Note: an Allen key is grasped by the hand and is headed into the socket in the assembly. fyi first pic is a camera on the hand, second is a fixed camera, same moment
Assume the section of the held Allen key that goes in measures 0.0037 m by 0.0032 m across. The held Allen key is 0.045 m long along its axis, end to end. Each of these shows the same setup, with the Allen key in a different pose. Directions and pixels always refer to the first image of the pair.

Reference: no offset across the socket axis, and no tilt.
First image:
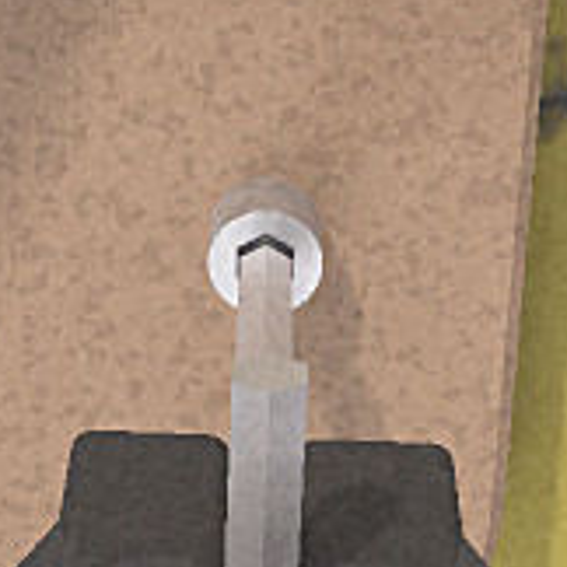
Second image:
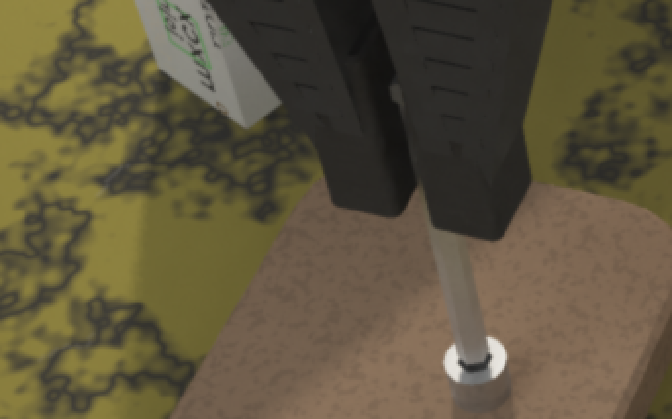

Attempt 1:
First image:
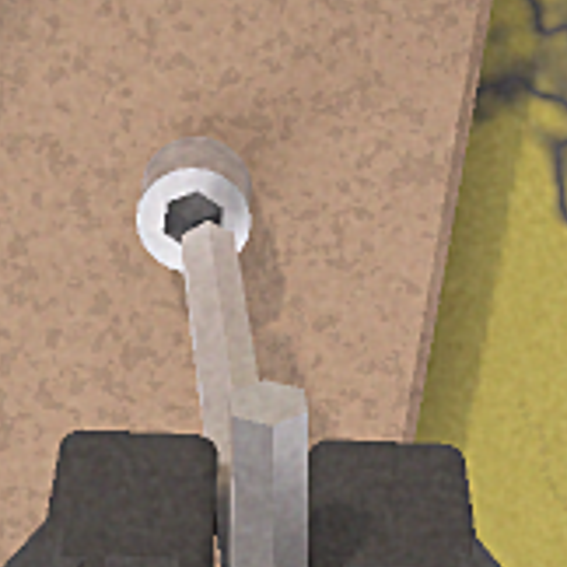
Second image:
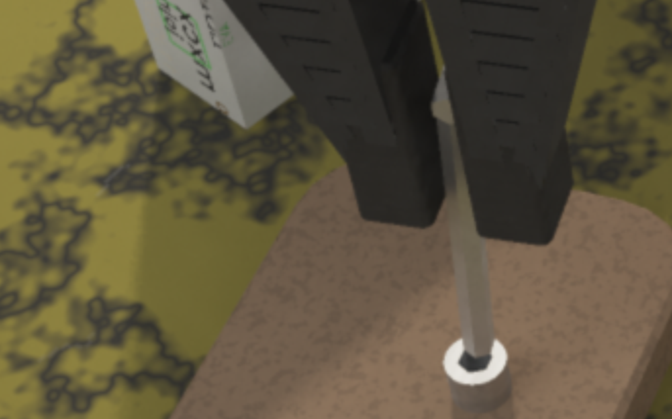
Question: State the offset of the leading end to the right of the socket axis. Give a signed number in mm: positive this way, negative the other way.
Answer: 1
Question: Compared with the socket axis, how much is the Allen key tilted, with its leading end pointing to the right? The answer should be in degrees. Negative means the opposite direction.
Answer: -6
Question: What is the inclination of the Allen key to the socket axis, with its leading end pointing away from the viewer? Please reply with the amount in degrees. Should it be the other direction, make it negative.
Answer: -3
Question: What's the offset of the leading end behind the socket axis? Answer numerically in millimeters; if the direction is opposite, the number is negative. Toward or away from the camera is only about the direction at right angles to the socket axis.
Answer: 0
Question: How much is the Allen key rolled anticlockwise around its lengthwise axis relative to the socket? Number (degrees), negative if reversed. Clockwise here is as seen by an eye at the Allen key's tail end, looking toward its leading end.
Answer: 8
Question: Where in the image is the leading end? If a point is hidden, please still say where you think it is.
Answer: (208, 245)

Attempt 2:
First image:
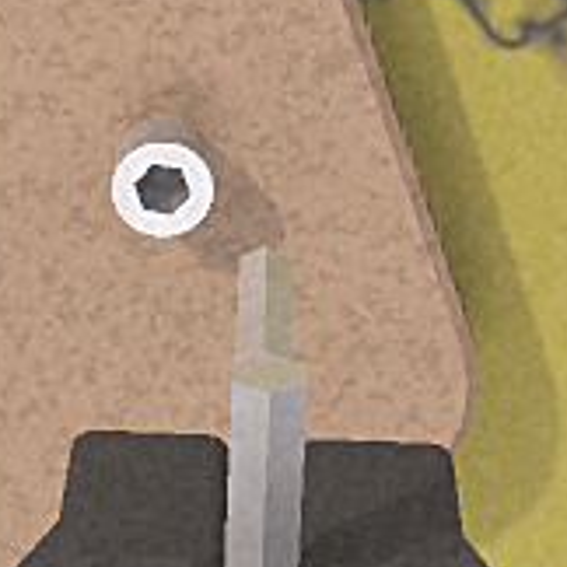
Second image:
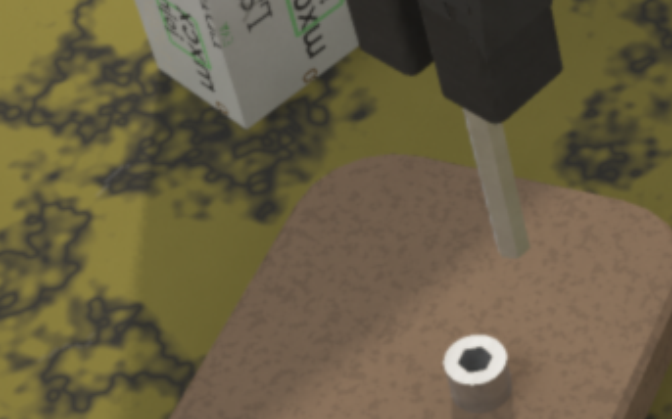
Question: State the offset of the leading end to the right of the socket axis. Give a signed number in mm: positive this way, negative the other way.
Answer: 7
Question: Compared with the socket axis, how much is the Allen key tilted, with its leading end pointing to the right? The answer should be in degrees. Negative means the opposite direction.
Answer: 2
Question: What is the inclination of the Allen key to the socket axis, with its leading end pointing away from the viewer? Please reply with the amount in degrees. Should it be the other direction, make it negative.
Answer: -1
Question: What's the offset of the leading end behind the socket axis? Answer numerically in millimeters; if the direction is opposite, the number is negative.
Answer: -3
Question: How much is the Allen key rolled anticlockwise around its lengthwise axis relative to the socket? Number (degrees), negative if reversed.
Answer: -21
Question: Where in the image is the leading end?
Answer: (265, 270)
